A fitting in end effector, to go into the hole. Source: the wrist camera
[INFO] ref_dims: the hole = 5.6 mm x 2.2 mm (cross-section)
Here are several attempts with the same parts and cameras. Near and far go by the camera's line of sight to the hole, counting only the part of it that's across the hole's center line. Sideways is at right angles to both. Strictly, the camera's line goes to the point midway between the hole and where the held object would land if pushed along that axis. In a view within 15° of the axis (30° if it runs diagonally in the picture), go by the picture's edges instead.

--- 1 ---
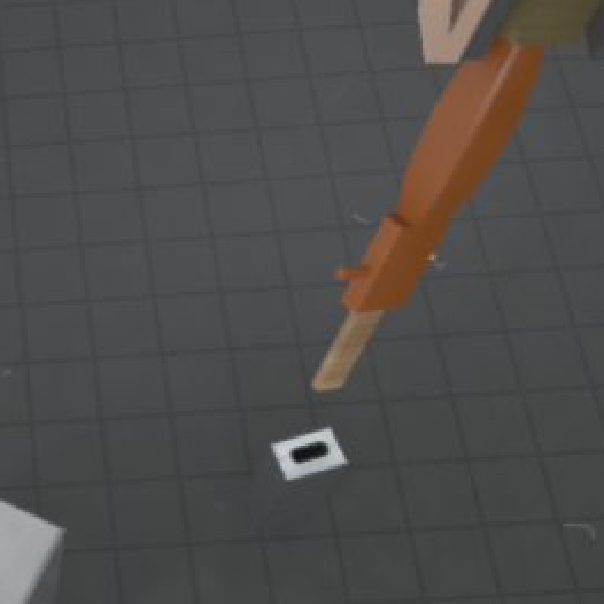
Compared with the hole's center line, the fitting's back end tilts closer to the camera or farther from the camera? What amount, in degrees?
26° farther
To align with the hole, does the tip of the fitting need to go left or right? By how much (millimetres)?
2.7 mm right
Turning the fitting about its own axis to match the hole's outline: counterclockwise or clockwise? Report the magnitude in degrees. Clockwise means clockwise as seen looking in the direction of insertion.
7° clockwise

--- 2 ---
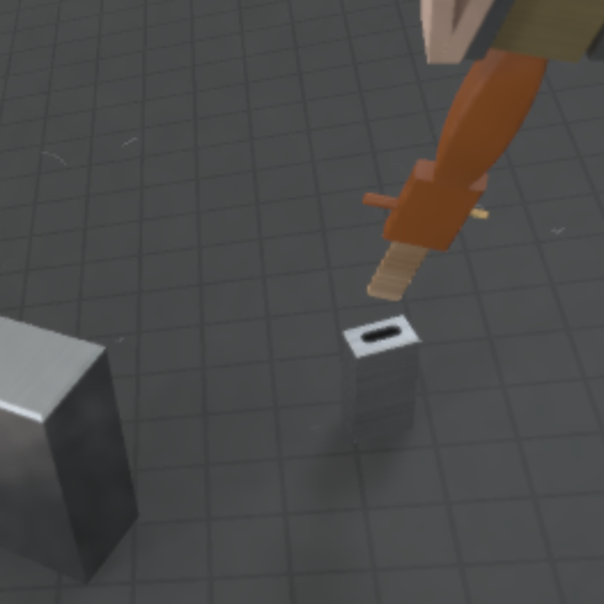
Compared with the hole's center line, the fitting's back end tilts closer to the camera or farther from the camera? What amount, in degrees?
15° closer
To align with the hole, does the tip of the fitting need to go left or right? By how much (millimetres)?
0.0 mm
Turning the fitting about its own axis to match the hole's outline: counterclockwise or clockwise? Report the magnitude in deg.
25° counterclockwise

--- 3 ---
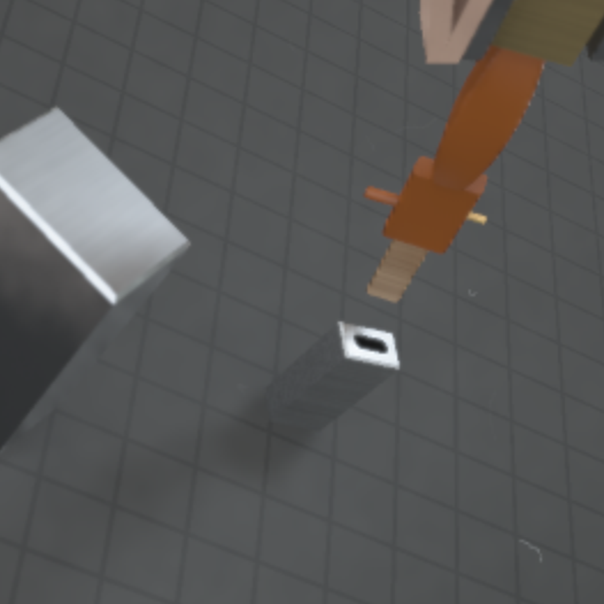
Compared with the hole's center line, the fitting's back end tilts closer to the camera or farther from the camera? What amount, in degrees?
18° closer
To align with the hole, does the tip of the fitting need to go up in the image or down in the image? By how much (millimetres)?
4.5 mm down
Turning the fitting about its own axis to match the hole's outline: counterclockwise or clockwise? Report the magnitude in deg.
23° counterclockwise

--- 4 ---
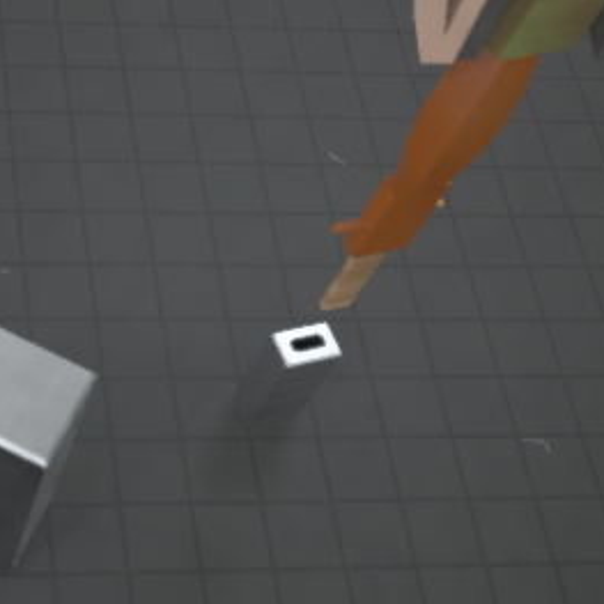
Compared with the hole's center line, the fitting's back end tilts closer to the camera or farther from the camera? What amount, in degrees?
0°
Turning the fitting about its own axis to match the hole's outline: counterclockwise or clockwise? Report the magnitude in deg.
0°

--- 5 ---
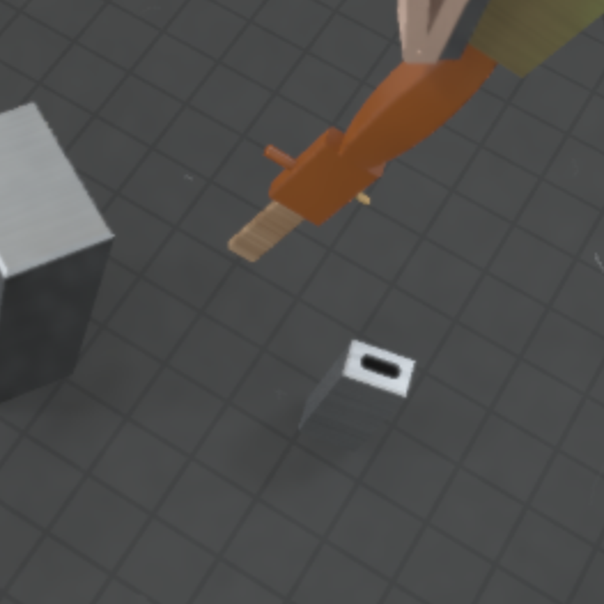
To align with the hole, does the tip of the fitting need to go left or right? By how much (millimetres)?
26.4 mm right
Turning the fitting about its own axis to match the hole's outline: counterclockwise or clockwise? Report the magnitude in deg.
0°

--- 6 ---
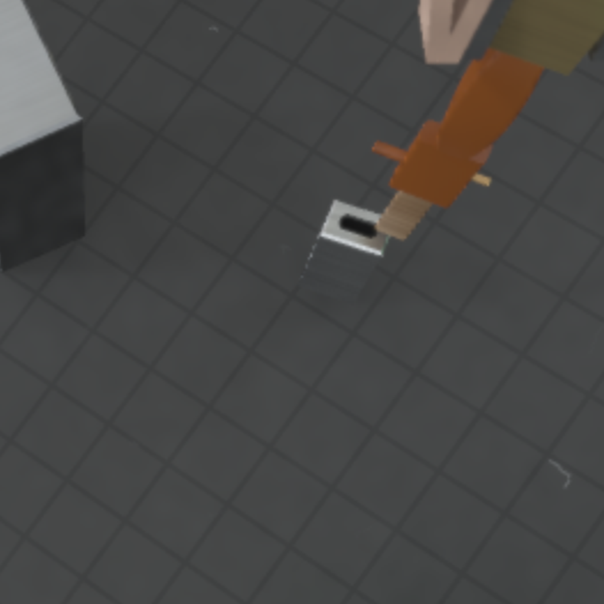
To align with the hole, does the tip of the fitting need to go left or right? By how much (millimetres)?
4.6 mm left
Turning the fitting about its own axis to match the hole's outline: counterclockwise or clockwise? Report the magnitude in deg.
2° counterclockwise

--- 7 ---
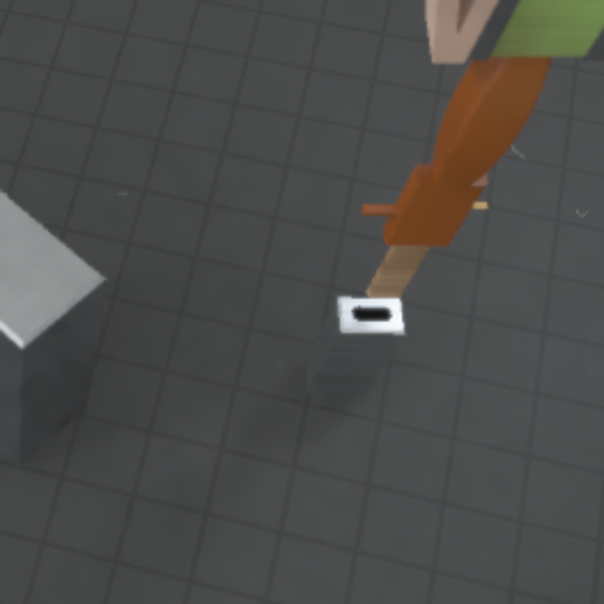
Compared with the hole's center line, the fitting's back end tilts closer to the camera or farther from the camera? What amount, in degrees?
0°
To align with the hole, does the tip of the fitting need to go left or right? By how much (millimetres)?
0.0 mm
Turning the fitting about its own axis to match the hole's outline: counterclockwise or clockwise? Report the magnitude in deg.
0°

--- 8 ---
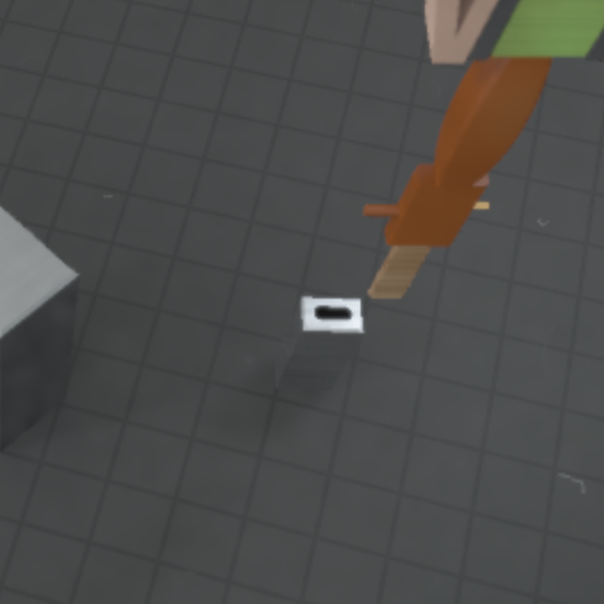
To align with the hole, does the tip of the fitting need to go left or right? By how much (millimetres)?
5.7 mm left
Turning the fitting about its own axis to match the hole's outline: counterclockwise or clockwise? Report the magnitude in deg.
1° clockwise
